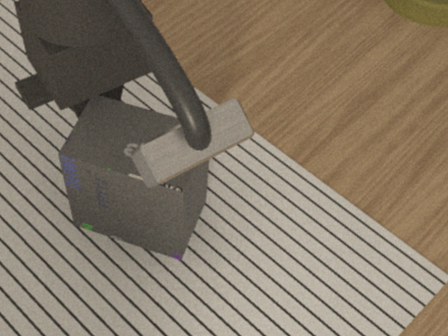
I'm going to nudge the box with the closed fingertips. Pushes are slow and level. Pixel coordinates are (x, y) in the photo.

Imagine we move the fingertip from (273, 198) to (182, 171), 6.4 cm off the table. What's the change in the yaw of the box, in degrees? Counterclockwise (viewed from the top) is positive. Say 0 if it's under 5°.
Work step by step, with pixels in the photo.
In the photo, it goes mostly left.
The center of mass is at (138, 179). Projected to the push's height, it's at (136, 157).
The push's line passes through the center of mass.
Pushing left, through the center of mass, slides it with almost no turn.
Answer: 0
